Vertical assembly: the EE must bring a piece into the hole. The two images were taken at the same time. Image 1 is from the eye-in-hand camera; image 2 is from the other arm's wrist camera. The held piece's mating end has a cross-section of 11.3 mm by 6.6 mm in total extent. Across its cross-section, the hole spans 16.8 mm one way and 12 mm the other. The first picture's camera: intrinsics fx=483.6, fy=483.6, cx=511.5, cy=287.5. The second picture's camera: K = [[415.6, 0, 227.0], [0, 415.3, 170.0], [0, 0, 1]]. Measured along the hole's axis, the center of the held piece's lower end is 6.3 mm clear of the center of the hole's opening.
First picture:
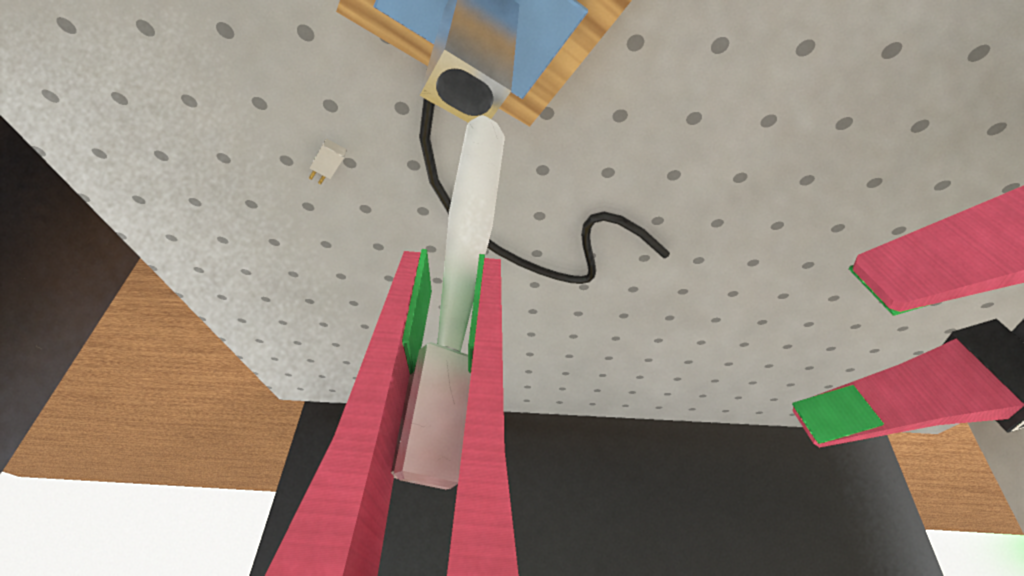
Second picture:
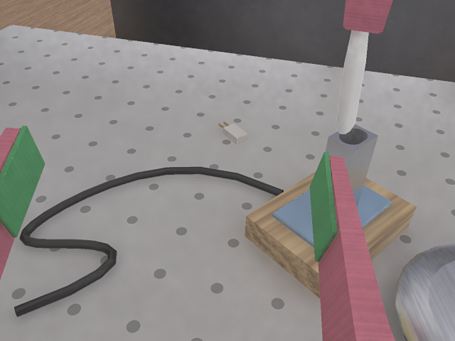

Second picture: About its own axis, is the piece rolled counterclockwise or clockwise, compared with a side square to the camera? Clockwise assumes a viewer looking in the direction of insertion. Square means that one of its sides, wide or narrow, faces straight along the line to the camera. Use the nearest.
Clockwise
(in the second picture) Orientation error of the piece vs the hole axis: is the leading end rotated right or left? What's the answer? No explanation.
Right
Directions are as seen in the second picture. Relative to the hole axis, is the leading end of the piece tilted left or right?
Right
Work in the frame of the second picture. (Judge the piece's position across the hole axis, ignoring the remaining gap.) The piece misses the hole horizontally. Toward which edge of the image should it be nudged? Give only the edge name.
right
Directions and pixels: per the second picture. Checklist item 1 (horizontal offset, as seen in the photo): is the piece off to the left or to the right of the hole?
Left
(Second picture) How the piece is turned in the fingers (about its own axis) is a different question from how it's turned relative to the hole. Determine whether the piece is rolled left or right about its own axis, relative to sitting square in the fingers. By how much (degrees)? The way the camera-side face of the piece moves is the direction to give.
Left, 30 degrees
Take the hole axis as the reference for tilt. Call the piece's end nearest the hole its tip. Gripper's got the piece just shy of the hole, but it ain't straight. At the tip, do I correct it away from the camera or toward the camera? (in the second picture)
Away
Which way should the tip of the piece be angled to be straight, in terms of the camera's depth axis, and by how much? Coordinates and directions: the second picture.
Away from the camera, 2°
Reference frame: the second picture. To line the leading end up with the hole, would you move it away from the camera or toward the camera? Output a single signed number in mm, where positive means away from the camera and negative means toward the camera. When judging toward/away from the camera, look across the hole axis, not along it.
7.0
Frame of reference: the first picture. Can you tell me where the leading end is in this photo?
[487, 123]
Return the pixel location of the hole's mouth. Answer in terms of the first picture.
[465, 93]
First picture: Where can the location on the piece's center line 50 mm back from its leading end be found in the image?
[462, 268]
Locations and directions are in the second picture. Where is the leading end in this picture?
[344, 131]
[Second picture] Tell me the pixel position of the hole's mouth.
[353, 136]
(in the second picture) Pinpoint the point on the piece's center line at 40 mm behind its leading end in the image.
[356, 53]
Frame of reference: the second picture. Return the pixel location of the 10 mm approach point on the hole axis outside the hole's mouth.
[357, 119]
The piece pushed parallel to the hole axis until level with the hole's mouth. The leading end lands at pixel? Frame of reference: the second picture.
[341, 141]
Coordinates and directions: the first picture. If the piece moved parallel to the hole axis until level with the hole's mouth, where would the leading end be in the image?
[489, 110]
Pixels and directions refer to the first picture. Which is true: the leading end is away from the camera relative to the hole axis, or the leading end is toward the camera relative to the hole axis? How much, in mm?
Away, 3.9 mm
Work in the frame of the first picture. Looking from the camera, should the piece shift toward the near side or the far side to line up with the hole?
Near side
